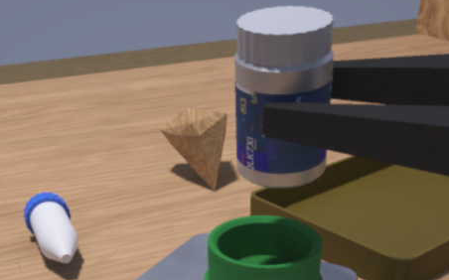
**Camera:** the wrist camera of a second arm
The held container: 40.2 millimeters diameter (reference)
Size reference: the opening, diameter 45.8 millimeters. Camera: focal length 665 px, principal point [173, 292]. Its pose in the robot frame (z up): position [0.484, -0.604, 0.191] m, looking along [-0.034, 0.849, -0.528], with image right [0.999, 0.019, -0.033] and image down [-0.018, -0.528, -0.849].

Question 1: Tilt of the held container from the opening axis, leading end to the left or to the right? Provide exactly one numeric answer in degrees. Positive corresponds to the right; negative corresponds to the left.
+2
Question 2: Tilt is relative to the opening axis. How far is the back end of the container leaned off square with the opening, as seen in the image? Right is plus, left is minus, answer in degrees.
-2°
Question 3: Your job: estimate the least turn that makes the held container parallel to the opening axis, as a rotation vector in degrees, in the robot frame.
[-6, 2, 0]
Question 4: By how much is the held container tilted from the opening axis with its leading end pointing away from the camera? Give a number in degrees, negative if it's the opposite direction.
+6
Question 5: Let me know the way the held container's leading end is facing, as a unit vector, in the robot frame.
[0.04, 0.10, -0.99]
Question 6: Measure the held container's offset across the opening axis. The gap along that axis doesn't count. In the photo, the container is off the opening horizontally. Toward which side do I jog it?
The left side
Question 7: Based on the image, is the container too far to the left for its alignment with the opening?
No
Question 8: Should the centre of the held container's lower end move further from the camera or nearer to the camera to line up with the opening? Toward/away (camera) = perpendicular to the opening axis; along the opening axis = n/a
nearer
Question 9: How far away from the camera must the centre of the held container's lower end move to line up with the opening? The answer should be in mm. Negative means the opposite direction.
-5.4
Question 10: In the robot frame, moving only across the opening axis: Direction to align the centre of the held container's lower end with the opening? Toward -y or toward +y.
-y
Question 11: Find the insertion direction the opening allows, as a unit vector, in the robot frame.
[0.00, 0.00, -1.00]
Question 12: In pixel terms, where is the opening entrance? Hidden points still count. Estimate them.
[264, 239]
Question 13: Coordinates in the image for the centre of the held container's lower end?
[280, 169]
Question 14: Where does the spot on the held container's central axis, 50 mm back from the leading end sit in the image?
[283, 60]
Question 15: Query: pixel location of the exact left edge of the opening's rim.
[217, 238]
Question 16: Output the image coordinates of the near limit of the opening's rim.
[263, 262]
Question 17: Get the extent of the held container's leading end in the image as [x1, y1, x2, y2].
[241, 151, 320, 188]
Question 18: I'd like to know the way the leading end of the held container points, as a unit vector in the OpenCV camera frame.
[0.08, 0.79, 0.61]
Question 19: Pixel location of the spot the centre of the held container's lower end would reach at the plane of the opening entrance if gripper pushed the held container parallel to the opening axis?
[277, 235]
